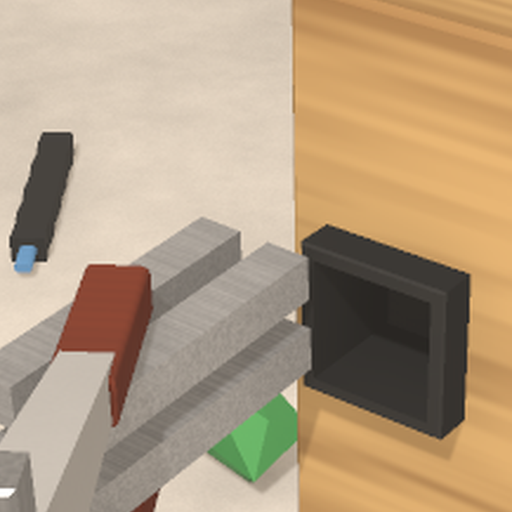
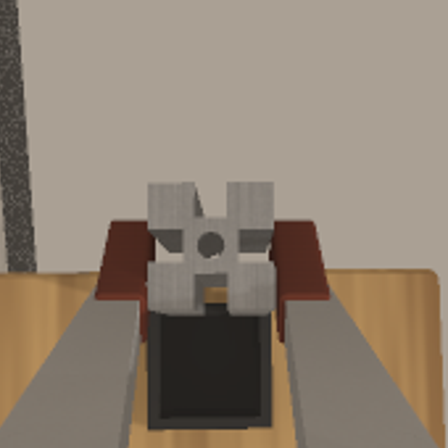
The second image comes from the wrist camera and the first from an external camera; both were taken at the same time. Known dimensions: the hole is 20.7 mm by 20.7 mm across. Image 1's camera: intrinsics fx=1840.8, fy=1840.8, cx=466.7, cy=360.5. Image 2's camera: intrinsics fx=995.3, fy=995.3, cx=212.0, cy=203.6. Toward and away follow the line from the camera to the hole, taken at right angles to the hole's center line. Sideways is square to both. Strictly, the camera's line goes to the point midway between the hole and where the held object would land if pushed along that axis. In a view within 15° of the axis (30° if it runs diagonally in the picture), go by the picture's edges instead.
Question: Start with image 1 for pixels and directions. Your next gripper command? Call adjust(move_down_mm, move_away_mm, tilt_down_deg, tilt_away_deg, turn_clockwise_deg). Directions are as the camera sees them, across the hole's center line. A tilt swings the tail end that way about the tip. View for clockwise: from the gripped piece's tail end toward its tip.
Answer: adjust(15.8, -12.9, -1, -3, -1)
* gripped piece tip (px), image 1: [256, 292]
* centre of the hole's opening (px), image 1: [370, 342]
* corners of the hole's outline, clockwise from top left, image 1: [312, 260], [430, 303], [426, 423], [313, 378]
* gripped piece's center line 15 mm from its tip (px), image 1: [192, 339]
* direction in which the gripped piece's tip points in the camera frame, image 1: [0.55, -0.48, 0.69]
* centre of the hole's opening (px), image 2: [209, 365]
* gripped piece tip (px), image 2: [217, 265]
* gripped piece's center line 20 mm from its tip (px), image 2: [215, 258]
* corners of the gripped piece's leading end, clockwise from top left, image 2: [168, 217], [265, 216], [266, 314], [168, 314]
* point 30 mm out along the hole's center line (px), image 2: [213, 374]
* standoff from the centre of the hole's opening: 0.8 mm
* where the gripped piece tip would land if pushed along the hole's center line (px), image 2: [217, 265]
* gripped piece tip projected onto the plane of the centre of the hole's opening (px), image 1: [260, 290]
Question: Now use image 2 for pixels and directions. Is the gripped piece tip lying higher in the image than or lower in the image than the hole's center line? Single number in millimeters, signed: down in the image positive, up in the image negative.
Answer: -20.3
